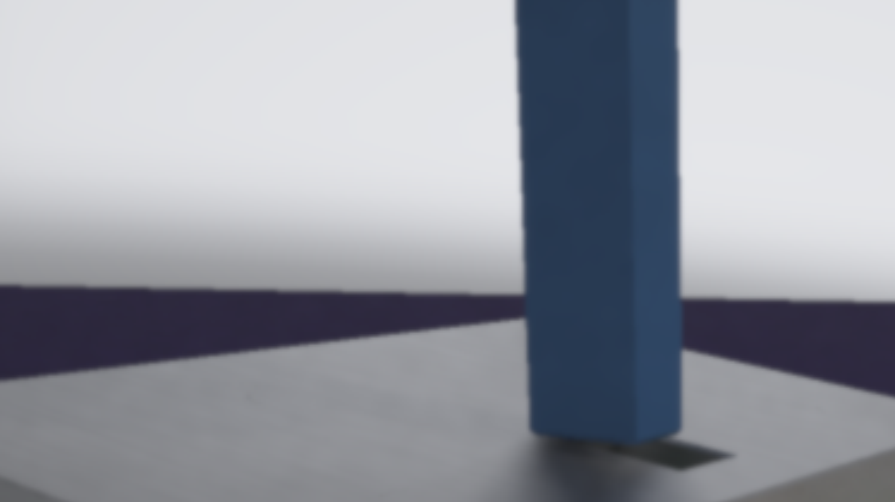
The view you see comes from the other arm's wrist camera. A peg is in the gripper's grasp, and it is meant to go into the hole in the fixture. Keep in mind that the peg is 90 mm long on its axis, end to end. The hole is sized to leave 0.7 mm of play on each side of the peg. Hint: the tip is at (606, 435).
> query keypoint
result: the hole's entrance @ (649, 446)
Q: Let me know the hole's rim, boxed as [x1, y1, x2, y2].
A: [565, 425, 732, 469]
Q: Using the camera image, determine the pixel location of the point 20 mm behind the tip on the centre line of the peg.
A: (601, 245)
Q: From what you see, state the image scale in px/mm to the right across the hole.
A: 9.2
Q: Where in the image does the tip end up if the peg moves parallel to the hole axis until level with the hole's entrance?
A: (605, 444)
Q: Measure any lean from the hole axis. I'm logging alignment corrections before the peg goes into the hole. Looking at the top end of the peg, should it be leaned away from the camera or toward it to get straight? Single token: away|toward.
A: toward
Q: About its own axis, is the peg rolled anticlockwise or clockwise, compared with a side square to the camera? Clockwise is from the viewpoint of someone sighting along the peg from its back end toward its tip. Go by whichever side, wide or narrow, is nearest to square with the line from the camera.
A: Clockwise
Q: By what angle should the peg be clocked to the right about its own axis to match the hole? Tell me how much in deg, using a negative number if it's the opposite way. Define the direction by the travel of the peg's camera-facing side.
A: -2
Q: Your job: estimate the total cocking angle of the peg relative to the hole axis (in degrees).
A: 8
